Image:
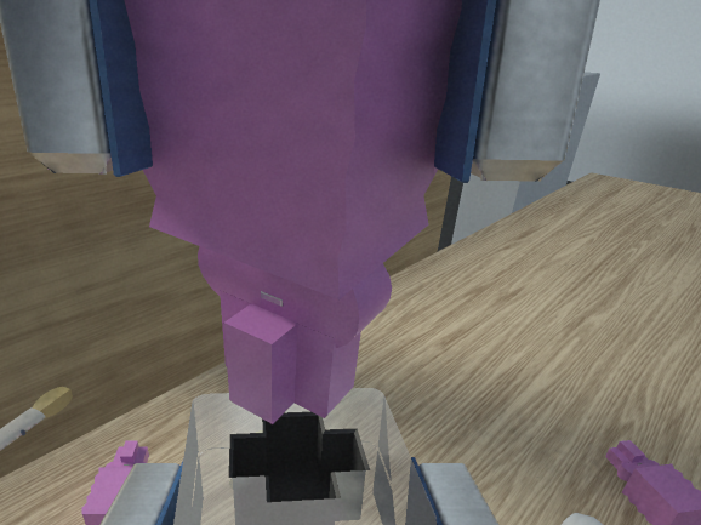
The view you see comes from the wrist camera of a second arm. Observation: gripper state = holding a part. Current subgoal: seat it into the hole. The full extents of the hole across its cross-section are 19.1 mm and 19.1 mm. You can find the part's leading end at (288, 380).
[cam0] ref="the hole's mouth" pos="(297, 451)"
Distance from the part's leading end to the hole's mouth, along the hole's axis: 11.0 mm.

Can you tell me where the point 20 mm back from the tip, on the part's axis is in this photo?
(291, 253)
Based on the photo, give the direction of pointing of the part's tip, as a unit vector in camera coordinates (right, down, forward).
[-0.03, 0.77, 0.64]
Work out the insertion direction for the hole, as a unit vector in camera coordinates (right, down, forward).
[-0.02, 0.87, 0.50]
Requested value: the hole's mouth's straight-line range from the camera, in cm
7.8 cm
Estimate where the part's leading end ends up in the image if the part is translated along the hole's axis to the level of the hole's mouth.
(287, 441)
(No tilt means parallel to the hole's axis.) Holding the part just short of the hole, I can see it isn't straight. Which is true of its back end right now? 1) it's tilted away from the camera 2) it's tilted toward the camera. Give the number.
2
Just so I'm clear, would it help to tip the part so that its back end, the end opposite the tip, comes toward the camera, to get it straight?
No
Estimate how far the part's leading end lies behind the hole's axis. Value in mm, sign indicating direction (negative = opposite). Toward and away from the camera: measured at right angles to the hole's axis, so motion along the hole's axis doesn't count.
2.3
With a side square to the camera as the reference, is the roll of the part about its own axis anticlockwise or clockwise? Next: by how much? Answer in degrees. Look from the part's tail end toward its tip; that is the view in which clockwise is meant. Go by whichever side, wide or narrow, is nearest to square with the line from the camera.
34 deg clockwise
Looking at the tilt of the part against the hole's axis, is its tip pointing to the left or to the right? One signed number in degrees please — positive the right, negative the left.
-1
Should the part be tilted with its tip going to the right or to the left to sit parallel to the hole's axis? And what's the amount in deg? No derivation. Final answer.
1 deg right
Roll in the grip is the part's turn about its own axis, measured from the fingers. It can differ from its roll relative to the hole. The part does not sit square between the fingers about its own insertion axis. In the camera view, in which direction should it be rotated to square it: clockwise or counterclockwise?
Counterclockwise
